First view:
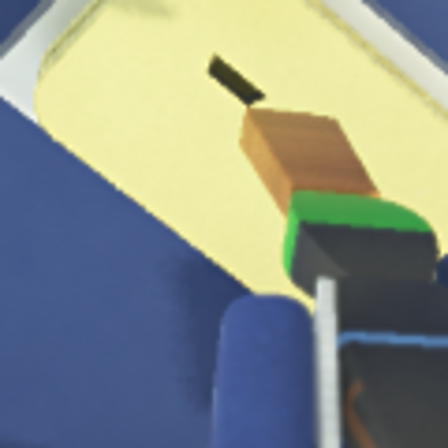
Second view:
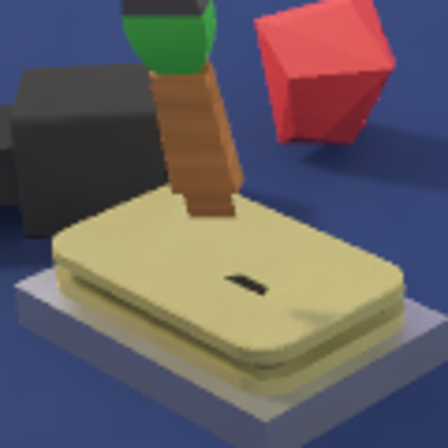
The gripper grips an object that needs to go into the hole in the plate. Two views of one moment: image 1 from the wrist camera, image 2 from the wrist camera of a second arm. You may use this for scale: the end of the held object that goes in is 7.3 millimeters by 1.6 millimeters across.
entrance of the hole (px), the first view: (234, 82)
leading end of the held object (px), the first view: (278, 116)
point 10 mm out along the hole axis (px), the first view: (239, 121)
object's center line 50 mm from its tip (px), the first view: (422, 354)
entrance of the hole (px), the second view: (248, 283)
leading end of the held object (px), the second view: (214, 215)
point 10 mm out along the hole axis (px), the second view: (244, 224)
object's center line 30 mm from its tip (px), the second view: (173, 36)
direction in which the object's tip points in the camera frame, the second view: [0.11, 0.83, 0.54]
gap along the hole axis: 12.2 mm
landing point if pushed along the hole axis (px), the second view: (220, 289)
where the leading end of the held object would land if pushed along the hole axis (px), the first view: (269, 68)
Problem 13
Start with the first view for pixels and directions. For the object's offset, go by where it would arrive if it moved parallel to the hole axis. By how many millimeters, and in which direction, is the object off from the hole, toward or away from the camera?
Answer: 0.9 mm toward the camera
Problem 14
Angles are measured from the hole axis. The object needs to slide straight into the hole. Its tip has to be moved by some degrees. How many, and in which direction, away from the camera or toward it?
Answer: 7 degrees, toward the camera.
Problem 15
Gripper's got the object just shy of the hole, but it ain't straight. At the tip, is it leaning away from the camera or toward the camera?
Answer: Away
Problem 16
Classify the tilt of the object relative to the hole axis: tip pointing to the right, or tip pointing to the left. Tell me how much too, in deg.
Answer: left, 7 deg
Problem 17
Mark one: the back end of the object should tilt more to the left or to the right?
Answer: left
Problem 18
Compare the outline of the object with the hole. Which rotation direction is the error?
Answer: Counterclockwise
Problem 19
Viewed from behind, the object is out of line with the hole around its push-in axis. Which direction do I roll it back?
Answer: Clockwise
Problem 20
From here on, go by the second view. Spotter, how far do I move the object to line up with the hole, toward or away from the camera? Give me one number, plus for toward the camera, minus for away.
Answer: -0.9 mm
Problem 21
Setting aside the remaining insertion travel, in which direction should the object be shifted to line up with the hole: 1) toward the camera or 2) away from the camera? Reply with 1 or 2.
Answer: 2
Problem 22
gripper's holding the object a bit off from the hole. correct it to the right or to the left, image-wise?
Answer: to the right
